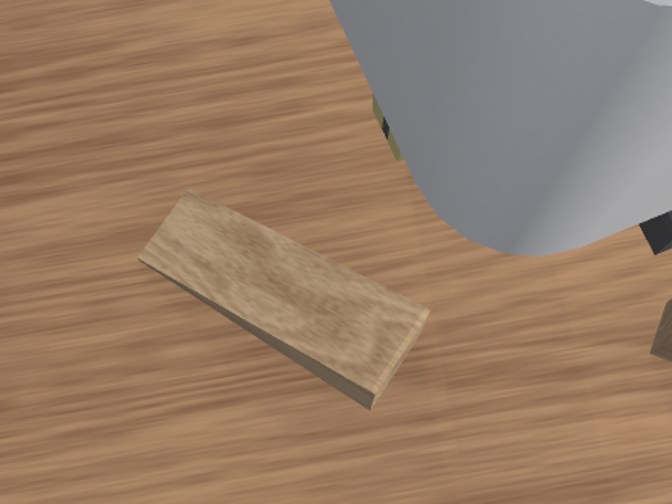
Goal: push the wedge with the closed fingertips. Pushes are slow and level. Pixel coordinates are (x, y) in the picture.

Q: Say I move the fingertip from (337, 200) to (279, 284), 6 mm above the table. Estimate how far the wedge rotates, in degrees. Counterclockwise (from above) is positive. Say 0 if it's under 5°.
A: 27

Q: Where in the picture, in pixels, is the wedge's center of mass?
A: (309, 310)

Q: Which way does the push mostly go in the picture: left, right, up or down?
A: down
